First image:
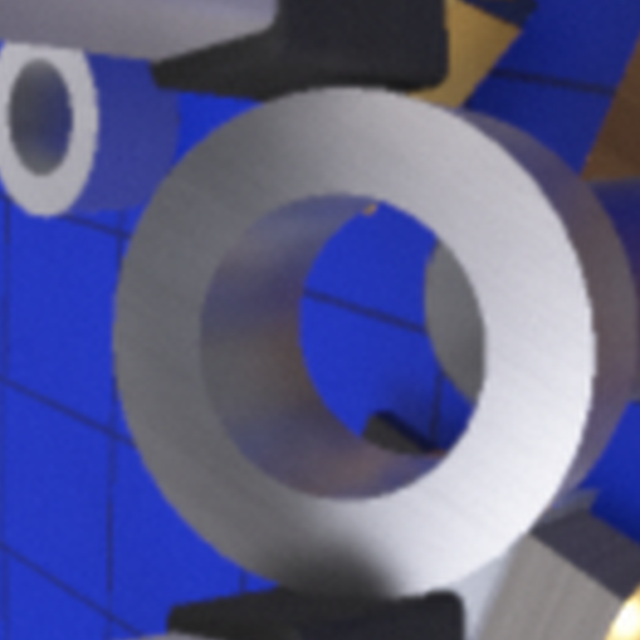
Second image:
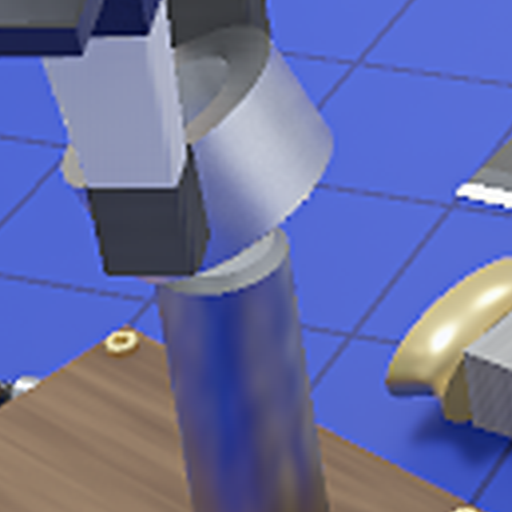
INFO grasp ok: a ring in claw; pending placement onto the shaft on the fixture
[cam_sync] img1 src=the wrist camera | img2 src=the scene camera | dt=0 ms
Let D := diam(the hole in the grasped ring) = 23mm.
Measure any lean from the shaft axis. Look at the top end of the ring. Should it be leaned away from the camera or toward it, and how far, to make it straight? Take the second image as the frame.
Toward the camera, 6 degrees
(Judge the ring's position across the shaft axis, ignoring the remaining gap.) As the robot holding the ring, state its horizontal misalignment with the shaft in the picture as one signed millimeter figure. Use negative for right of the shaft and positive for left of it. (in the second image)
-3.1 mm
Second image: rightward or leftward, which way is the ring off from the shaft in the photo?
rightward
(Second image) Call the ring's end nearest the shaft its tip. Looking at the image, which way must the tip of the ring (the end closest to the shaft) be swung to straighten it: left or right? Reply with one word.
left
